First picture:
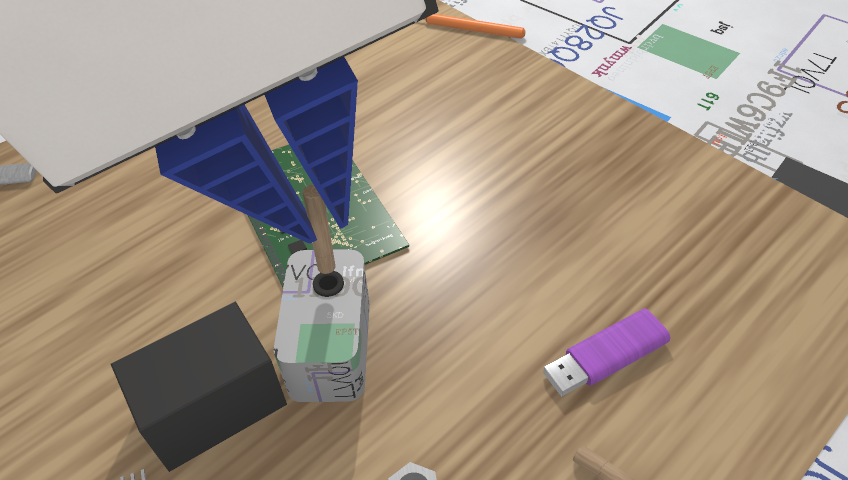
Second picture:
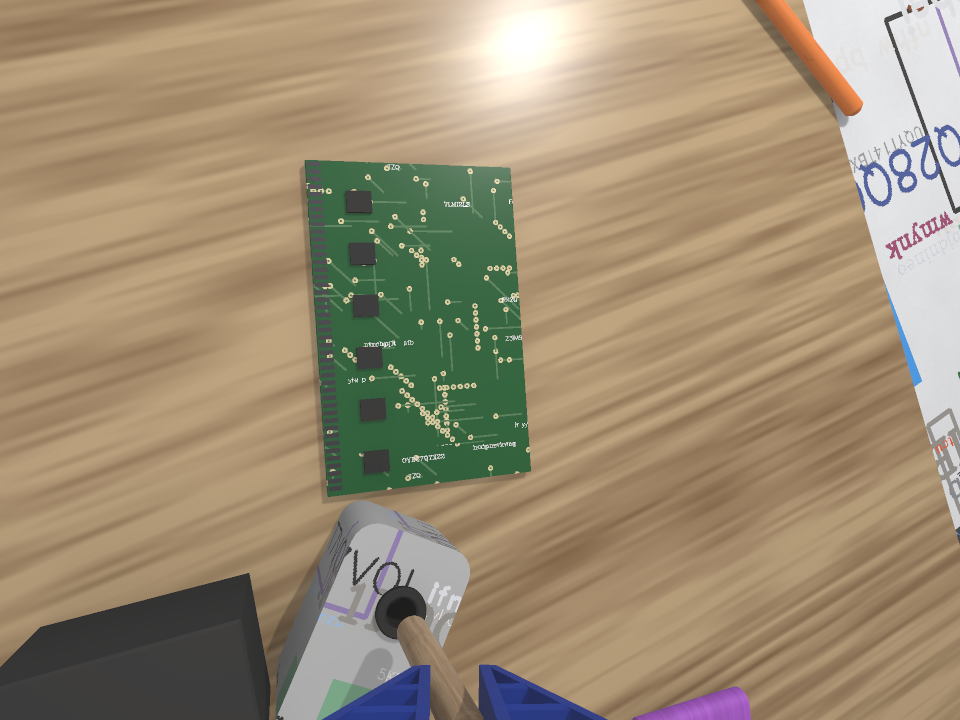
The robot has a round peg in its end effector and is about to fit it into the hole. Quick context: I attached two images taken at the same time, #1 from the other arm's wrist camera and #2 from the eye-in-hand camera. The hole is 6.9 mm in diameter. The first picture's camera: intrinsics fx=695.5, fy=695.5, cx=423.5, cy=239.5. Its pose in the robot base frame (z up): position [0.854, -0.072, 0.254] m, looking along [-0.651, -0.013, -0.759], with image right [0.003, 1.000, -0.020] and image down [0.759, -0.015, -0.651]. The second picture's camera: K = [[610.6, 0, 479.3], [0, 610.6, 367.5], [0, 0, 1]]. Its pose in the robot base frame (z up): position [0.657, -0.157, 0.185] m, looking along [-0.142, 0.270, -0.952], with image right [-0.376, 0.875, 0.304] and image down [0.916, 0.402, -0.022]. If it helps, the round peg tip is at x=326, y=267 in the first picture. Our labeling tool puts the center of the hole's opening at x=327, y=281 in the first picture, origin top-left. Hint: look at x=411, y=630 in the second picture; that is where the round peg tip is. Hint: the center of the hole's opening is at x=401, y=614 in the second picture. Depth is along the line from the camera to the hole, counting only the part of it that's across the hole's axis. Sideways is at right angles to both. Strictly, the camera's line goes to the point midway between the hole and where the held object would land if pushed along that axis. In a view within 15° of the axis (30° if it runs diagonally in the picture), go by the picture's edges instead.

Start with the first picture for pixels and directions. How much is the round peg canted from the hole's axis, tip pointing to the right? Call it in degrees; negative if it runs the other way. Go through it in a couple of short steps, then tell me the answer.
Tip at x=326, y=267
30 mm back along its center line: x=316, y=211
If it were straight, that would be at x=315, y=211
The difference has a component of 1.2 px to the right
At about 3.03 px/mm, that's 1.2 / 3.03 = 0.4 mm
Its rear end leans asin(0.4 / 30) = 1° that way, so its tip points to the left
Answer: -1
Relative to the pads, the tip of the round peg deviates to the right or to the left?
Left
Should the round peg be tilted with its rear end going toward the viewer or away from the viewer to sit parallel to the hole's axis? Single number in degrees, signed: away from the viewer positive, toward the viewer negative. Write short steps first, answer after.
If it were straight, the round peg would be seen about 39° from end-on
It's seen about 39° from end-on
Its rear end leans 39 - 39 = 0°
Answer: 0
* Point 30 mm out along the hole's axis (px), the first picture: x=317, y=228
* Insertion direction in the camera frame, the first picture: [0.02, 0.65, 0.76]
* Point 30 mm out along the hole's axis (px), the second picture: x=432, y=674
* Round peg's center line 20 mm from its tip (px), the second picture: x=434, y=674
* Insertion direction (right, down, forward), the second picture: [-0.30, 0.02, 0.95]
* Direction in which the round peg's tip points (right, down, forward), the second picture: [-0.32, 0.01, 0.95]
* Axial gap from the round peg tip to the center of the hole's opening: 8.9 mm
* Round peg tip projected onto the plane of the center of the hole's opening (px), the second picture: x=404, y=615
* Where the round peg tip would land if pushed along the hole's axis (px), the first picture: x=329, y=282
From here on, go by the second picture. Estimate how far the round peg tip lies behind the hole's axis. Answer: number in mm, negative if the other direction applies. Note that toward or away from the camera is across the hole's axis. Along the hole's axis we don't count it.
+0.5
